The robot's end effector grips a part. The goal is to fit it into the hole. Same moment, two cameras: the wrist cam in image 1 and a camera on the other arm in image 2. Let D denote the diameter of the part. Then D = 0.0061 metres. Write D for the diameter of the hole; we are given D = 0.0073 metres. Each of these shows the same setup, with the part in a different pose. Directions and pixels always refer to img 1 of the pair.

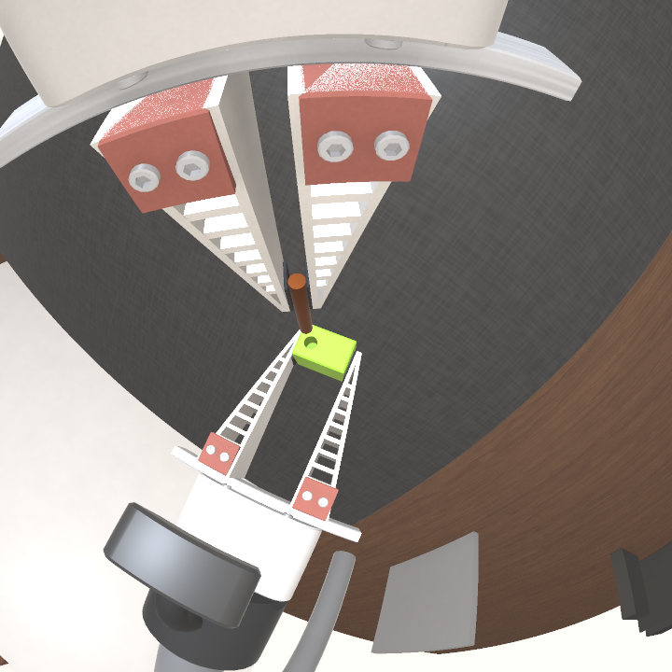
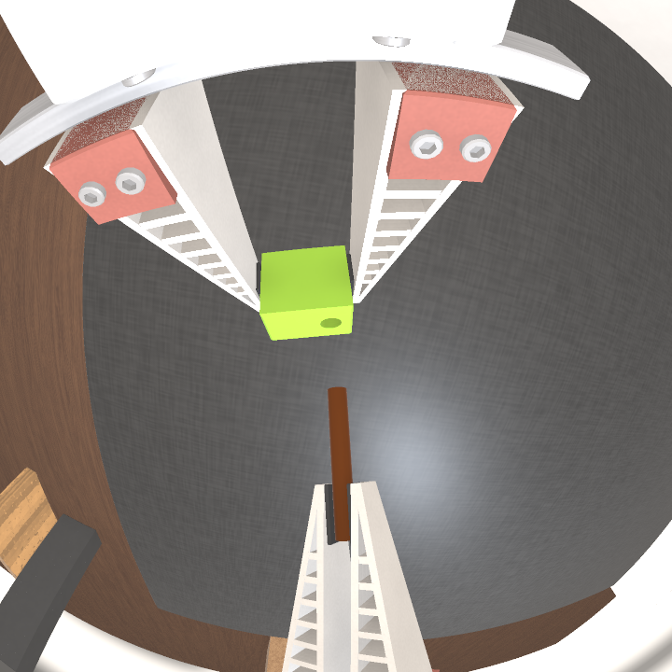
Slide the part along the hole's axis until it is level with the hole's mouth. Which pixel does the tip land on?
(311, 342)

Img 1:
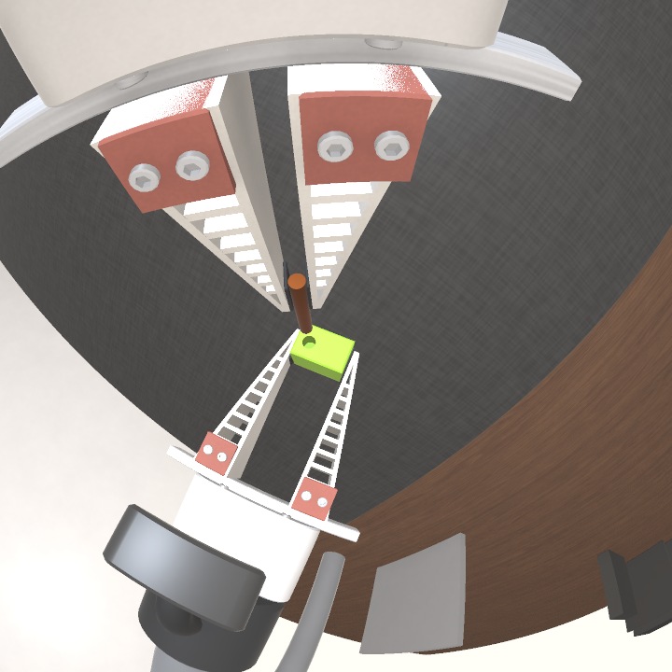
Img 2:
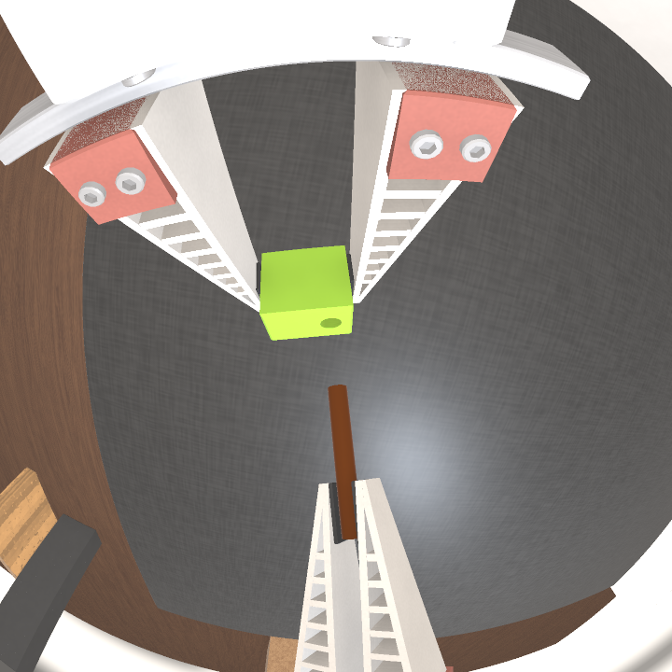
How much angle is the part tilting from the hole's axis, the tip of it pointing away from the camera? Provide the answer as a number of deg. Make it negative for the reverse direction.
0.0
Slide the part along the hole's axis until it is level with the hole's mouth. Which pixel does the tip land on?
(309, 342)

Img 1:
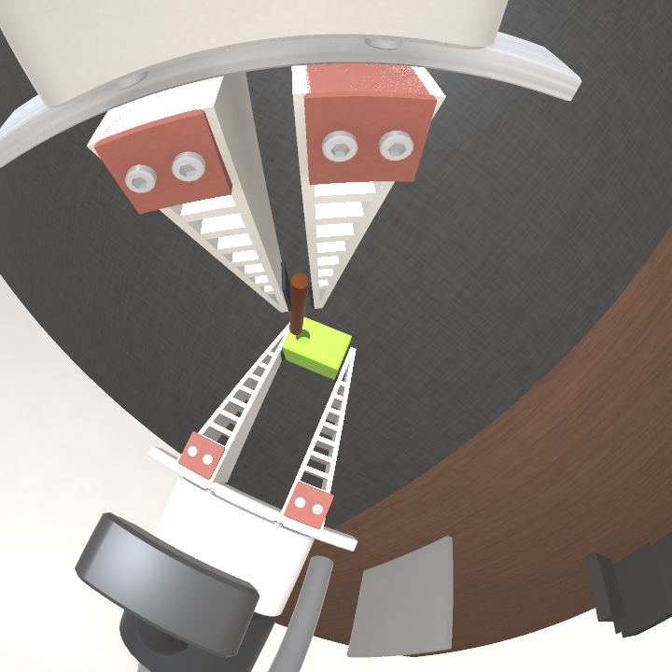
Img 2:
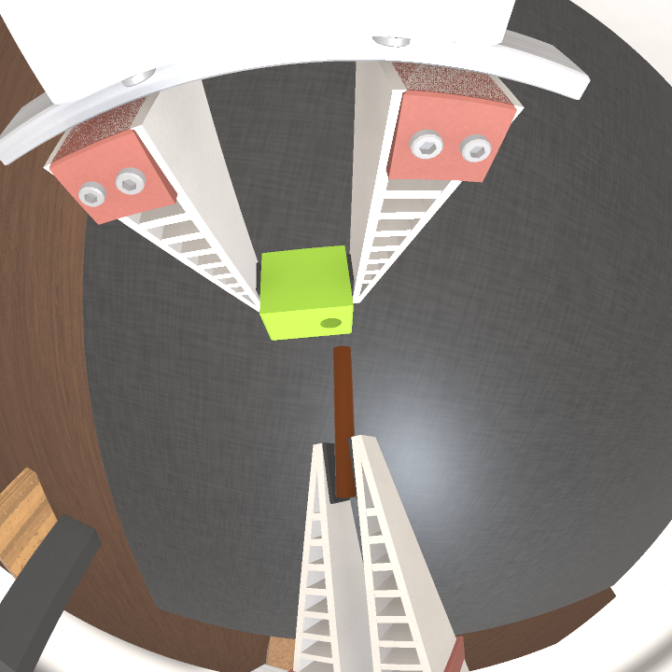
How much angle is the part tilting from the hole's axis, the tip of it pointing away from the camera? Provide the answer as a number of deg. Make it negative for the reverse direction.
0.0
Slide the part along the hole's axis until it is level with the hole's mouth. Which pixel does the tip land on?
(297, 336)

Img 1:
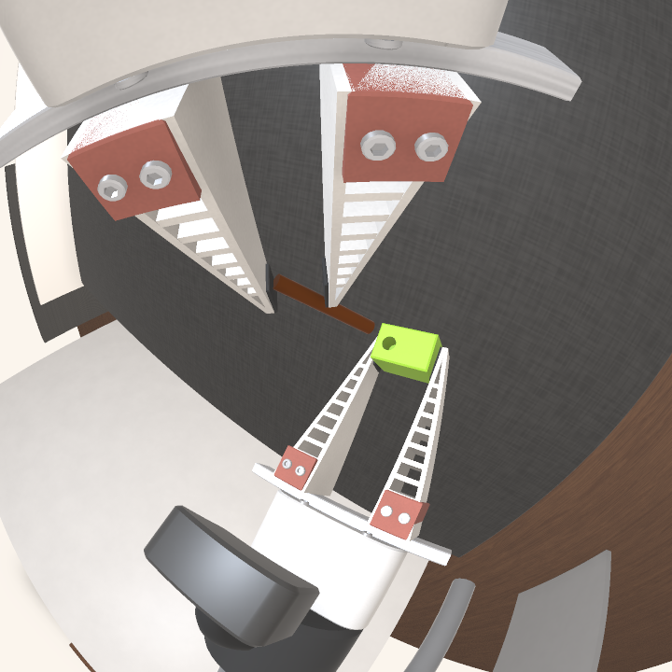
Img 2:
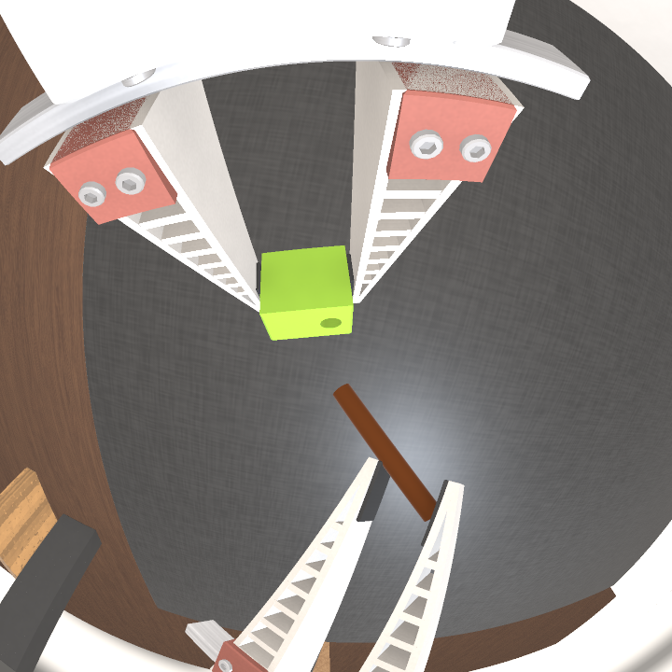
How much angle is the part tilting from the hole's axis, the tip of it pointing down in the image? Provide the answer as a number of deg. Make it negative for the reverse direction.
6.1
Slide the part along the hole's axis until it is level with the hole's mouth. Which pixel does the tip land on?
(385, 346)

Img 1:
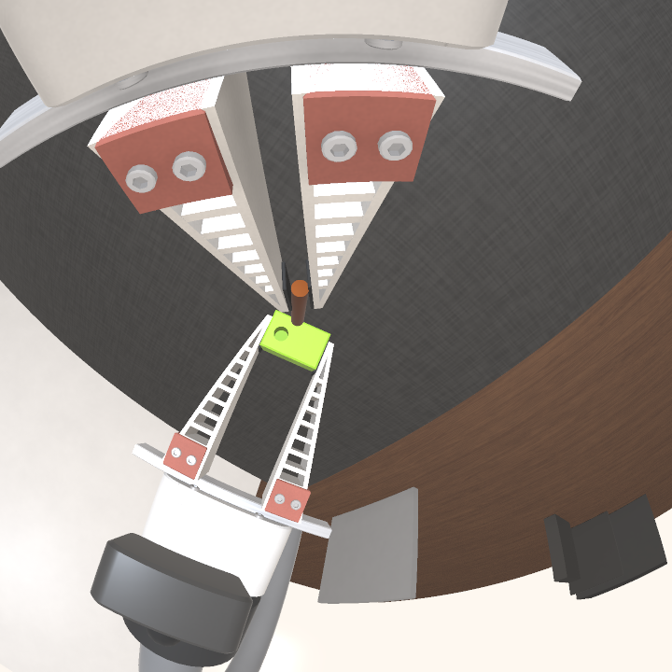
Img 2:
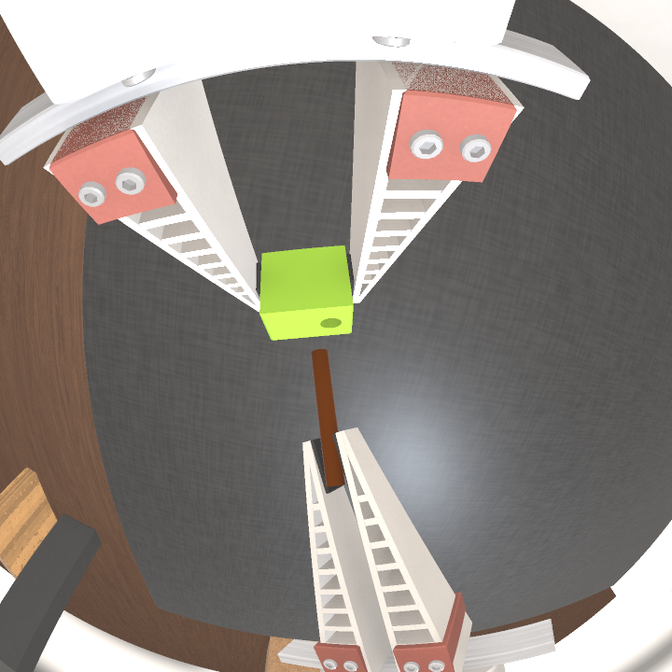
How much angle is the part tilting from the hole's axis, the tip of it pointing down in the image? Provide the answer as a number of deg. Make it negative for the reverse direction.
1.9
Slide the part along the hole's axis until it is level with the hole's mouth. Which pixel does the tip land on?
(296, 322)
